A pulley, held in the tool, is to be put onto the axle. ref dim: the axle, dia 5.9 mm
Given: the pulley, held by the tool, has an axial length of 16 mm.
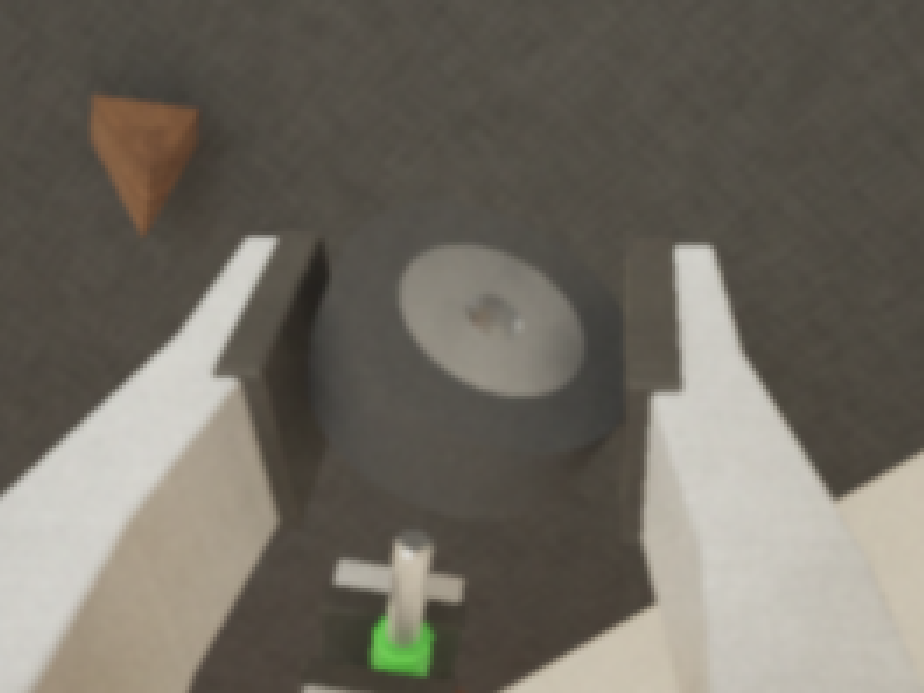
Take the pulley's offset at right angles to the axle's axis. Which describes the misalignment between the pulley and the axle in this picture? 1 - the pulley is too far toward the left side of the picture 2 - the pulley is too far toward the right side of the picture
2

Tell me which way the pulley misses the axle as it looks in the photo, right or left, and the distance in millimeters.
Right, 2.7 millimeters

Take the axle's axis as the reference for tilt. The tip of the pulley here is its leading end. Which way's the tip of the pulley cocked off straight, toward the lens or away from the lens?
Away

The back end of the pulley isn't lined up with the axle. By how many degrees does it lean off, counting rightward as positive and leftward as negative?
+15°

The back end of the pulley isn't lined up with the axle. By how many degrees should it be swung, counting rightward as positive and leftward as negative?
-15°
